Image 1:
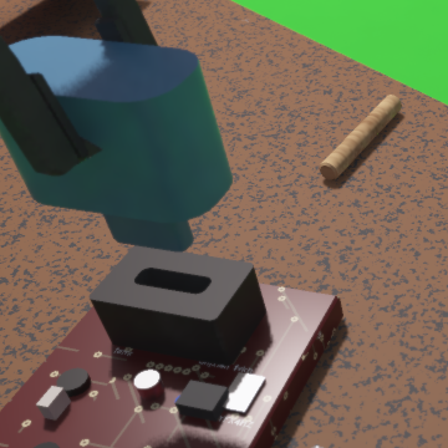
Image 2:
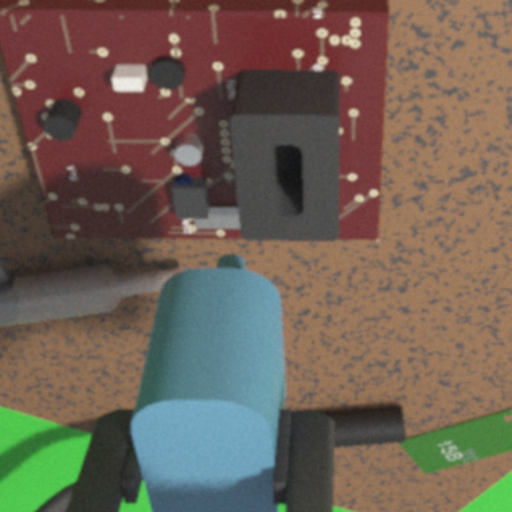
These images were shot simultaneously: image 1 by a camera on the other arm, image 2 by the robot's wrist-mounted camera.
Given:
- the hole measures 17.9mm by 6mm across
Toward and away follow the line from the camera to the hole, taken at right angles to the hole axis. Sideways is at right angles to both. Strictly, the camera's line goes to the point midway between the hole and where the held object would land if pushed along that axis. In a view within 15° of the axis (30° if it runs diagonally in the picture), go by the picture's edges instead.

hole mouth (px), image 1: [172, 280]
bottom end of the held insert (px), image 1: [154, 240]
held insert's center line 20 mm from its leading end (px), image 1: [120, 154]
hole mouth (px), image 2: [287, 182]
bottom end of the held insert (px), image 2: [234, 286]
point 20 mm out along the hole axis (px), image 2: [281, 258]
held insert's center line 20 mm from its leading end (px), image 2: [221, 379]
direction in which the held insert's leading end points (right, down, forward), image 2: [0.00, -0.63, 0.77]
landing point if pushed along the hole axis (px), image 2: [244, 210]
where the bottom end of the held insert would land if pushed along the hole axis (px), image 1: [182, 311]
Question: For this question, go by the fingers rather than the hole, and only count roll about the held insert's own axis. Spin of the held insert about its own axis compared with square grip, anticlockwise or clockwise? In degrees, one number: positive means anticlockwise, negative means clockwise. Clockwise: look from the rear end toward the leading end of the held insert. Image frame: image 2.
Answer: 0
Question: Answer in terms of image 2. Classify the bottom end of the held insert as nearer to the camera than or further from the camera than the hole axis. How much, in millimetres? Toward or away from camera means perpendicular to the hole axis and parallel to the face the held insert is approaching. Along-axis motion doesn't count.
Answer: further, 8.5 mm
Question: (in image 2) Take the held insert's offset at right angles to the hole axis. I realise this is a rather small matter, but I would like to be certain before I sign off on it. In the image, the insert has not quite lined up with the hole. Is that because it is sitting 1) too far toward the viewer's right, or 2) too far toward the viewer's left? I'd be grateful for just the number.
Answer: 2
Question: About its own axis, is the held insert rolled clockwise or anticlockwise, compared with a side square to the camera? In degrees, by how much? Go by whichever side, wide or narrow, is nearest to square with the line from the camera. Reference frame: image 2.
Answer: anticlockwise, 9°
